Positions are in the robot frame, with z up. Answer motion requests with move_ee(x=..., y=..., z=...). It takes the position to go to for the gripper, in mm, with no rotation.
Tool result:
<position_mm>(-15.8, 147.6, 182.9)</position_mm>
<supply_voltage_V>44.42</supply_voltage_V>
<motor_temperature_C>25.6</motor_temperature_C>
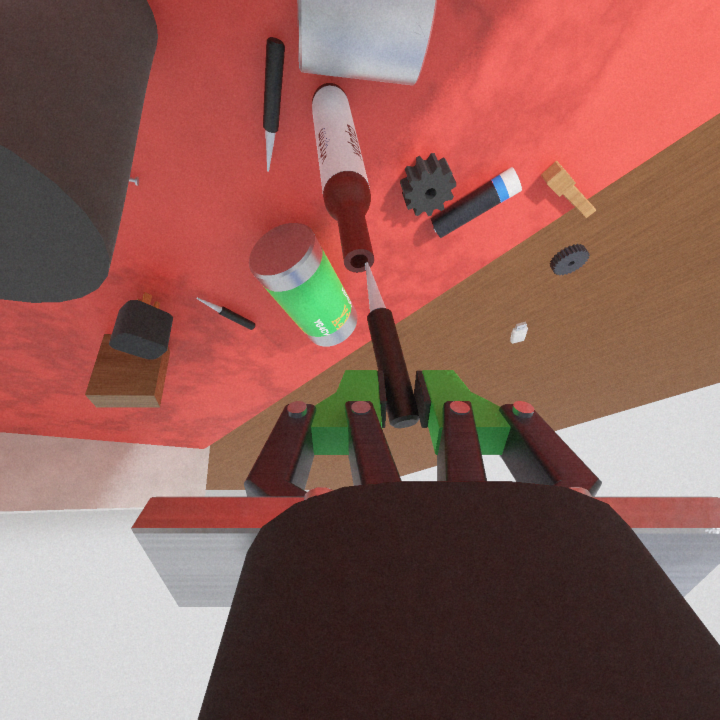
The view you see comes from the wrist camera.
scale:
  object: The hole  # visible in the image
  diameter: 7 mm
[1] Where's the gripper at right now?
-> (-15.8, 147.6, 182.9)
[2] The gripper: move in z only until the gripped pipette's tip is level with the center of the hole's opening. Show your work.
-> Now at (-15.8, 147.6, 182.9)
Move by (0.0, 0.0, -1.3)
x: -15.8 + 0.0 = -15.8
y: 147.6 + 0.0 = 147.6
z: 182.9 - 1.3 = 181.6
Answer: move_ee(x=-15.8, y=147.6, z=181.6)
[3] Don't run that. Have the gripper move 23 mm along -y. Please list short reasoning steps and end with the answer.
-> Now at (-15.8, 147.6, 182.9)
Move by (0.0, -23.0, 0.0)
x: -15.8 + 0.0 = -15.8
y: 147.6 - 23.0 = 124.6
z: 182.9 + 0.0 = 182.9
Answer: move_ee(x=-15.8, y=124.6, z=182.9)
